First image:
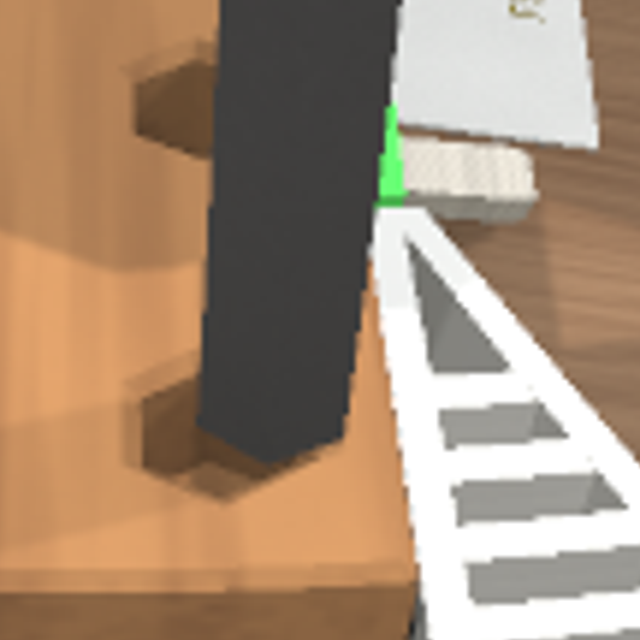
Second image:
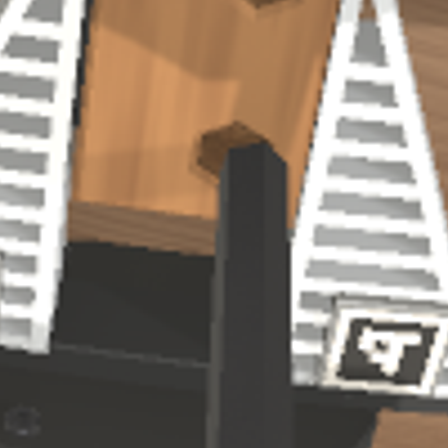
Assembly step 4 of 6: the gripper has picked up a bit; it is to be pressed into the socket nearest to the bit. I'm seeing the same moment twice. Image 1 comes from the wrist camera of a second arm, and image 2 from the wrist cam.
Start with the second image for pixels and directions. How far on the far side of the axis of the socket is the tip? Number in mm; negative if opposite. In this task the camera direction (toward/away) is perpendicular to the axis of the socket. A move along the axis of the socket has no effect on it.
0
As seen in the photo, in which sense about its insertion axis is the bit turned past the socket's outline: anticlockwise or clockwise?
clockwise
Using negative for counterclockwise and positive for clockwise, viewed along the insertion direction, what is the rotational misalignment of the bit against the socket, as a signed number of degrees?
+9.4°
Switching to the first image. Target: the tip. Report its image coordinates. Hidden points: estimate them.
[274, 406]
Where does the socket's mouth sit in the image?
[218, 420]
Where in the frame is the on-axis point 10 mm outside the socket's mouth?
[227, 297]
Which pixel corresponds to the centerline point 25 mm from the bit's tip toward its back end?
[307, 51]
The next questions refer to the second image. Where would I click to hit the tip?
[253, 166]
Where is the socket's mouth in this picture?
[231, 158]
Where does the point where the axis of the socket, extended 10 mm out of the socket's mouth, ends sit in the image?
[229, 209]
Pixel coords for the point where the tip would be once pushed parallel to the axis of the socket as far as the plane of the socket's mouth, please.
[253, 161]
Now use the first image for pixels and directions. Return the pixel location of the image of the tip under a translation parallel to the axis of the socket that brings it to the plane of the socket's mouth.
[272, 419]
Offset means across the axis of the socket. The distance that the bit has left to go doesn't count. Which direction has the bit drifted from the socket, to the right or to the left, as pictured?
It has drifted to the right.
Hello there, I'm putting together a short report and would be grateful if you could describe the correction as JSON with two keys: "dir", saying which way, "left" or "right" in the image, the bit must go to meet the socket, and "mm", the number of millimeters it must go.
{"dir": "left", "mm": 3}
